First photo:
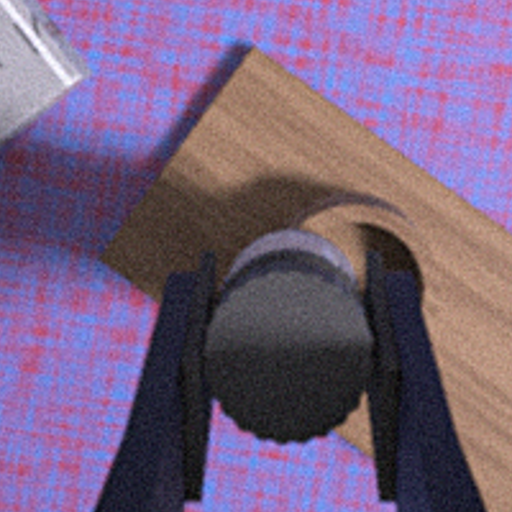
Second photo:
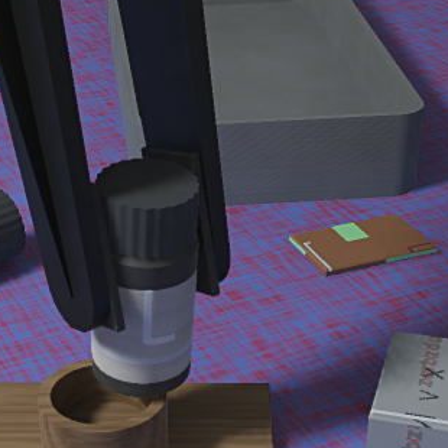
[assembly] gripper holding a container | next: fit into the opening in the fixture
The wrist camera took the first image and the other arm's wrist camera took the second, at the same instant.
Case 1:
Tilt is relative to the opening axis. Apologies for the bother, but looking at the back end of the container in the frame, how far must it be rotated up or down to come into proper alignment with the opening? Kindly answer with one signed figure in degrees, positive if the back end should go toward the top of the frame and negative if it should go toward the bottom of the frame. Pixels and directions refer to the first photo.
-5°
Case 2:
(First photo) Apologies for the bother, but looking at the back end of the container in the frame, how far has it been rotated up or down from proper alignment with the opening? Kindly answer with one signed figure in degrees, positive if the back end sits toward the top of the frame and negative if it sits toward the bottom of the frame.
+5°
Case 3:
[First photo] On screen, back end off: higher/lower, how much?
Higher, 5°
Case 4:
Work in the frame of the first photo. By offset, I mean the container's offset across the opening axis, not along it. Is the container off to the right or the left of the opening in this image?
The left
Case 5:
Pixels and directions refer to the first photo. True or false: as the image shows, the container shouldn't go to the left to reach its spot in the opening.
True
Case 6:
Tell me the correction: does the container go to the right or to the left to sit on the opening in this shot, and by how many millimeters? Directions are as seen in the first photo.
To the right, 11 millimeters
